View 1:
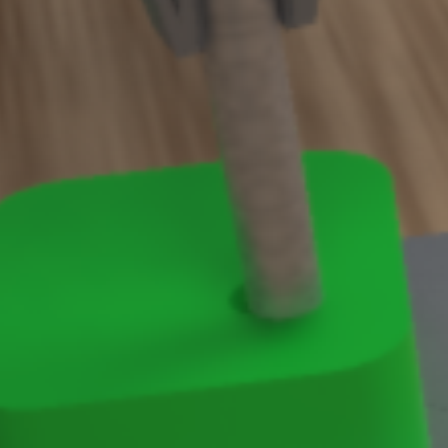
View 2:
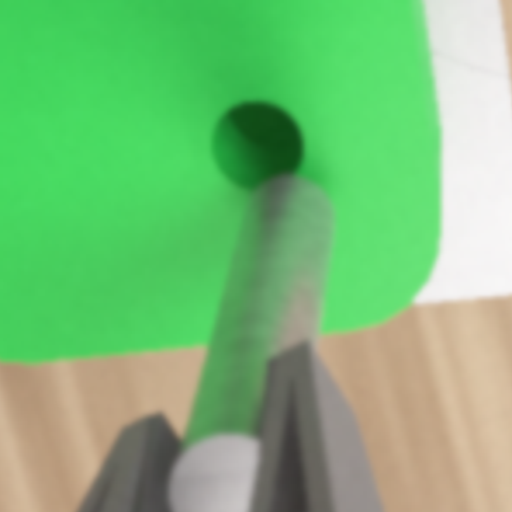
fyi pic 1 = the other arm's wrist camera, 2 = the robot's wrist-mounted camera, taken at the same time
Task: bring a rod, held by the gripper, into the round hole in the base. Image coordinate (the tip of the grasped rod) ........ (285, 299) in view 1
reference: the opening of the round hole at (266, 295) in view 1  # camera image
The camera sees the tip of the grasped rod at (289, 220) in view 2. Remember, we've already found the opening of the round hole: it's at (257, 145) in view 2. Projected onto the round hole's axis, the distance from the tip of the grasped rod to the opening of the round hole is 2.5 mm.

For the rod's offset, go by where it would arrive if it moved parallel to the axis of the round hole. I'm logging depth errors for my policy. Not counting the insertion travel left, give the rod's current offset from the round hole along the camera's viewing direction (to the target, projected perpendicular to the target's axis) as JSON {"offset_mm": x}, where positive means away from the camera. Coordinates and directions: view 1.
{"offset_mm": -6}

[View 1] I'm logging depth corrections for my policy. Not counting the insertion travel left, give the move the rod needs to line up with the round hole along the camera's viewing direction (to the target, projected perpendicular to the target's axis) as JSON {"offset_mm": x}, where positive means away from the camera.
{"offset_mm": 6}

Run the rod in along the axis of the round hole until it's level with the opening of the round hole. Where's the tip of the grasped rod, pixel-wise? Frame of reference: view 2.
(292, 207)

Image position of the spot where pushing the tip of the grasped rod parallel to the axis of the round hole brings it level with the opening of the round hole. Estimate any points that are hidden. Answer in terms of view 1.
(289, 319)

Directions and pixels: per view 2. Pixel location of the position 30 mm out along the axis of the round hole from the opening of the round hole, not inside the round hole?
(202, 328)

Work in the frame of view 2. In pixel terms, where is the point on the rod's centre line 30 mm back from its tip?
(246, 427)

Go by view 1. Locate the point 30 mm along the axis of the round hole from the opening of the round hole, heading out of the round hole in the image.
(218, 38)

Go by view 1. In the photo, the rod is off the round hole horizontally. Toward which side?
The right side

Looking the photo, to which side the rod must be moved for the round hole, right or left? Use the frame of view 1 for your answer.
Left

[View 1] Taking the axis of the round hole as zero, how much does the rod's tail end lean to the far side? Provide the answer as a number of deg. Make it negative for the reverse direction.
0
